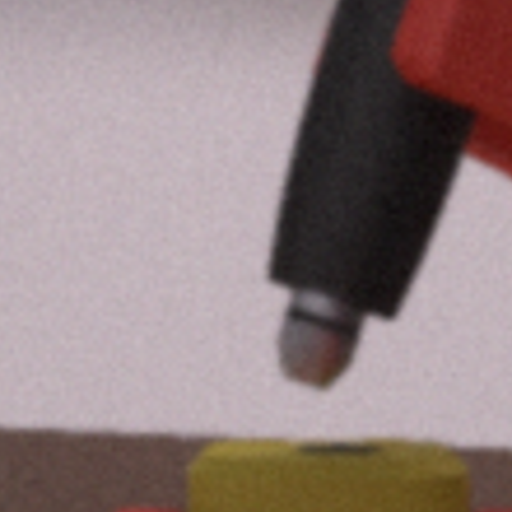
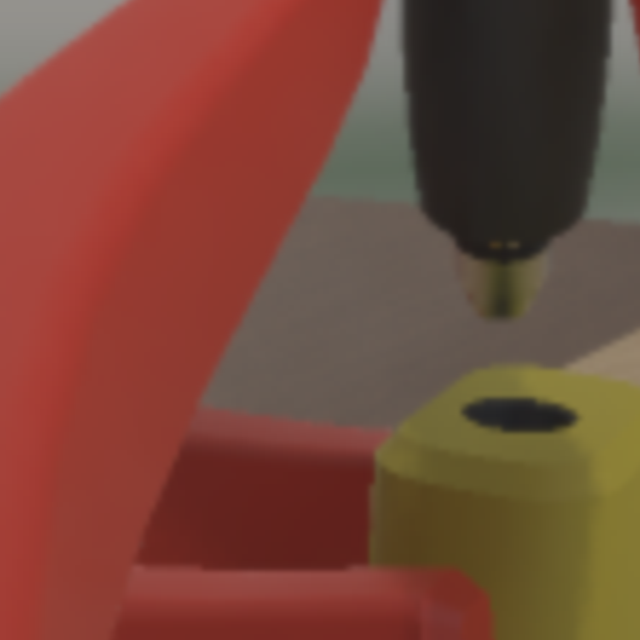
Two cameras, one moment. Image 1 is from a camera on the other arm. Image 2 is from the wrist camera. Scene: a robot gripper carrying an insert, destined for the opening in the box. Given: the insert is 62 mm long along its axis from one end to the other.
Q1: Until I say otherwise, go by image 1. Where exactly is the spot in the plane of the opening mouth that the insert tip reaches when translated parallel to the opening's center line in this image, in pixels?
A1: (304, 453)

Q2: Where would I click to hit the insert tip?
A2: (303, 384)

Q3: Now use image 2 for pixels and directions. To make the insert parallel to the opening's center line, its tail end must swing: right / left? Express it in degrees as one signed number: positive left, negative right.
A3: -1

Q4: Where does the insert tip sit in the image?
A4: (500, 304)

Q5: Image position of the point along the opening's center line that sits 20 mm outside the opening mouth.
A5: (531, 129)

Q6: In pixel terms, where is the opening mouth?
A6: (519, 414)

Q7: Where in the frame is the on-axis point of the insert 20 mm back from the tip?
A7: (505, 56)

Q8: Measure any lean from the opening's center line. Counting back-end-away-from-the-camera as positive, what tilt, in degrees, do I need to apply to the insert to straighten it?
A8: 19 degrees

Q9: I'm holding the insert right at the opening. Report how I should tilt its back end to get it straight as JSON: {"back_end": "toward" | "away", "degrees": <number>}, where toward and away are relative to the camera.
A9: {"back_end": "away", "degrees": 19}

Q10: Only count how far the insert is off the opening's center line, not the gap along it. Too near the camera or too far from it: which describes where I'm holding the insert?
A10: Too far from it.

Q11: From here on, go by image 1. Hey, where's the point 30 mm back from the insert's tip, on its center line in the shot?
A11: (393, 99)

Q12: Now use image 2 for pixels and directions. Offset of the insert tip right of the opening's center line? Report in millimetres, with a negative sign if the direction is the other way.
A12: -2

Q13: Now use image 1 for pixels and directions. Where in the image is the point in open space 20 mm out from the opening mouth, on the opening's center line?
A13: (338, 245)

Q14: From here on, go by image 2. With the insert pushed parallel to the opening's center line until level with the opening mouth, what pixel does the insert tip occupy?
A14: (496, 396)

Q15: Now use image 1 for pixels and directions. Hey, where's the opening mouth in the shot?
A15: (340, 448)
